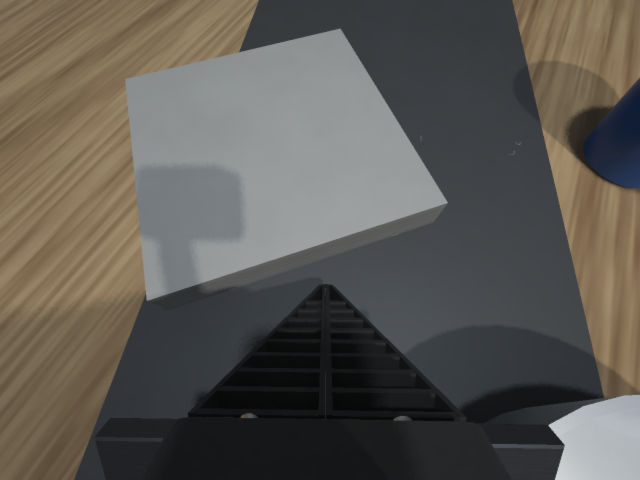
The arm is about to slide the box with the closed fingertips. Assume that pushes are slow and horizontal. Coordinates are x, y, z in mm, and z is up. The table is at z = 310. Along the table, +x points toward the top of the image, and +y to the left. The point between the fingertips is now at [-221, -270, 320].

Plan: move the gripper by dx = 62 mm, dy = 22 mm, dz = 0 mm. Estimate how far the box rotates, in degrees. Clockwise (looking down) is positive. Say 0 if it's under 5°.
0

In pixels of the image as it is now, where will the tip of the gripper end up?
[289, 194]

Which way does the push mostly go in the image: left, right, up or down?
up
